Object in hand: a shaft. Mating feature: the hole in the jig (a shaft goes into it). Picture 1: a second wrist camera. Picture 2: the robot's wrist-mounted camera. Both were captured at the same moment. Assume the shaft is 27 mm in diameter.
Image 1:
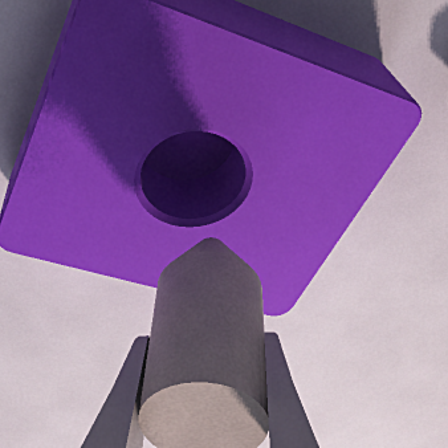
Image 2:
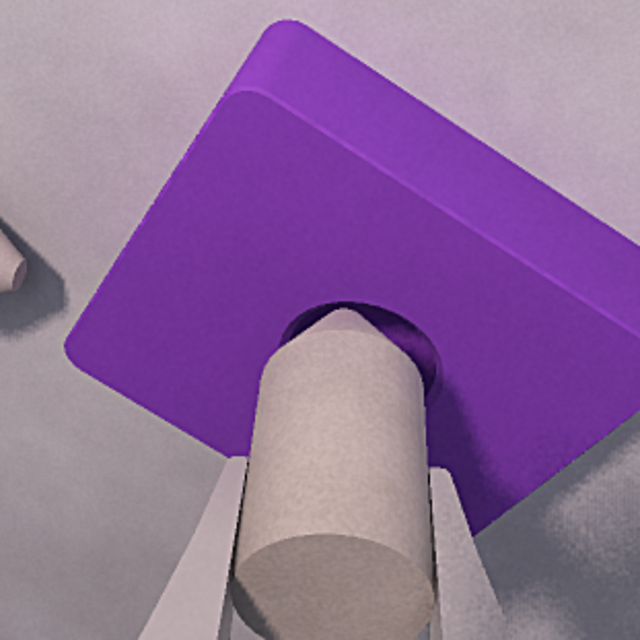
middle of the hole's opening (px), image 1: [194, 180]
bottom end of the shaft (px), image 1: [211, 247]
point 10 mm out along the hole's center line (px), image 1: [197, 202]
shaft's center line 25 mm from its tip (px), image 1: [208, 317]
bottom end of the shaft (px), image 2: [344, 324]
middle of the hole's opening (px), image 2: [359, 367]
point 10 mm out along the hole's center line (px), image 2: [350, 404]
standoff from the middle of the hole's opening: 0.81 cm
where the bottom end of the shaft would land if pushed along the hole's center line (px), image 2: [352, 295]
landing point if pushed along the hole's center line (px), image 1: [207, 228]
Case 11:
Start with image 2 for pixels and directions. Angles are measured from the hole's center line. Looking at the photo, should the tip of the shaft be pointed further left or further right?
It should be pointed further right.
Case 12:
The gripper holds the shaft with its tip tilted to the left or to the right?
The tip is tilted to the left.
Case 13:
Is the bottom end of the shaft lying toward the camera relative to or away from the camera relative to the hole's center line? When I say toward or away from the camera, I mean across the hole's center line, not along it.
toward
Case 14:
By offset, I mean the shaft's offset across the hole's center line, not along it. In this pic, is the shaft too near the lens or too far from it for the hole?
Too near
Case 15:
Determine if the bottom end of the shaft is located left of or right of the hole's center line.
left
